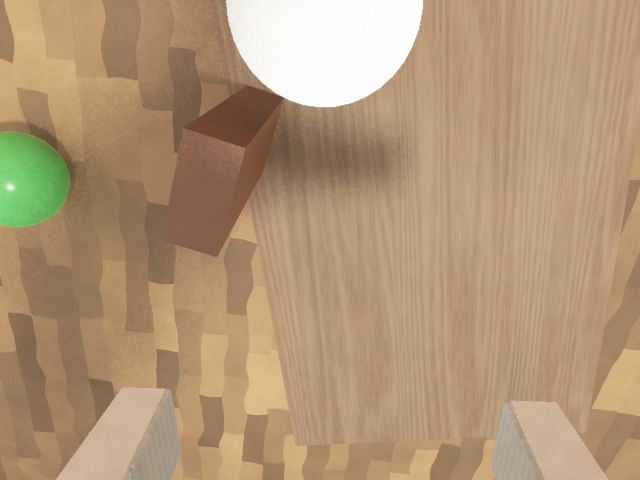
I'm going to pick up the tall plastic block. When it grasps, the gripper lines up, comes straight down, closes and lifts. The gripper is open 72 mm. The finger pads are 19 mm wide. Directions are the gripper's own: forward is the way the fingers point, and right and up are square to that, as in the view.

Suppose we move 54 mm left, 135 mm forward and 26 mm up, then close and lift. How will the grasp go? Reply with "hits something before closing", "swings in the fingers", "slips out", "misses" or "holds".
holds

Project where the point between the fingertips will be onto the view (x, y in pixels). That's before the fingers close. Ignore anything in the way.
(224, 153)
